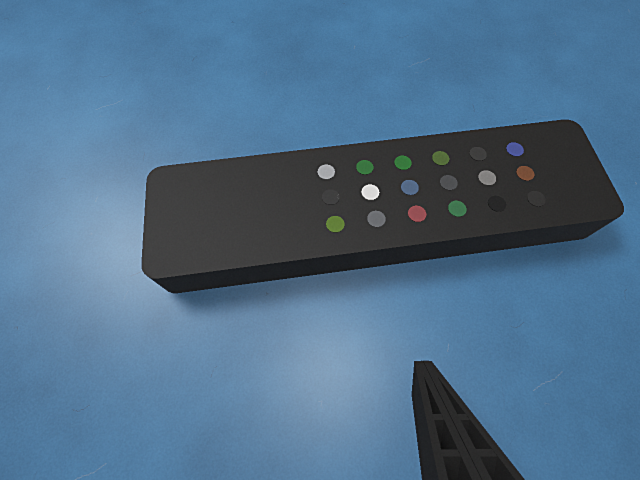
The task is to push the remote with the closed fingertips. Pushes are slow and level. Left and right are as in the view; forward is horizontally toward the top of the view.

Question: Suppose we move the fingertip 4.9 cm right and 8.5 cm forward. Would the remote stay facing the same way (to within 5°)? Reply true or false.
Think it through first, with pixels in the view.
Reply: The push goes from (421, 378) to (510, 171).
In the view, it goes mostly up.
The center of mass is at (376, 203).
The push's line passes right of the center of mass.
Pushing up, right of the center of mass, turns it counterclockwise.
Answer: false

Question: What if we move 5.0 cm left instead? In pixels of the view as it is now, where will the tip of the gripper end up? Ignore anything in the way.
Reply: (277, 378)
